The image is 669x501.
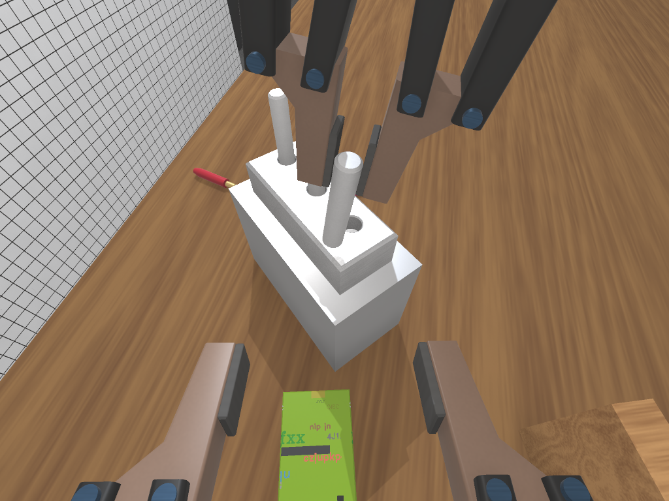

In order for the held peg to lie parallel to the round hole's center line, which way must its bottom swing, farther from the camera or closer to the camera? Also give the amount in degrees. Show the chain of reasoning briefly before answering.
Bottom at (332, 240)
30 mm back along its center line: (341, 198)
If it were straight, that would be at (331, 191)
The difference has a component of 6.4 px closer to the camera
At about 1.96 px/mm, that's 6.4 / 1.96 = 3.3 mm
Its tail end leans asin(3.3 / 30) = 6° that way, so its bottom points farther from the camera
Answer: 6° closer

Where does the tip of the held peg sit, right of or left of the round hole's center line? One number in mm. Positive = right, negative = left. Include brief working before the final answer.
Bottom at (332, 240), round hole at (351, 223)
Gap along the axis ≈ 7.5 mm
Pushed straight in, it lands at (332, 249)
Its miss has a component of 18.4 px left
Scale that way ≈ 2.09 px/mm
Offset = 18.4 / 2.09 = 8.8 mm
Answer: -8.8

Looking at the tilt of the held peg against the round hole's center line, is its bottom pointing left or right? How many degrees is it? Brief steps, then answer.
Bottom at (332, 240)
30 mm back along its center line: (341, 198)
If it were straight, that would be at (331, 191)
The difference has a component of 9.6 px right
At about 2.72 px/mm, that's 9.6 / 2.72 = 3.5 mm
Its tail end leans asin(3.5 / 30) = 7° that way, so its bottom points left
Answer: 7° left

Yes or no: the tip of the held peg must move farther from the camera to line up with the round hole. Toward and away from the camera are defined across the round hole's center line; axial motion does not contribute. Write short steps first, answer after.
Bottom at (332, 240), round hole at (351, 223)
Gap along the axis ≈ 7.5 mm
Pushed straight in, it lands at (332, 249)
Its miss has a component of 26.7 px closer to the camera
Scale that way ≈ 1.65 px/mm
Offset = 26.7 / 1.65 = 16.2 mm
Answer: yes
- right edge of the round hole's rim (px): (362, 224)
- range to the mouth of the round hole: 16.1 cm
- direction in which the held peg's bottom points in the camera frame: [-0.11, 0.48, 0.87]
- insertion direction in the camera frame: [0.00, 0.58, 0.82]
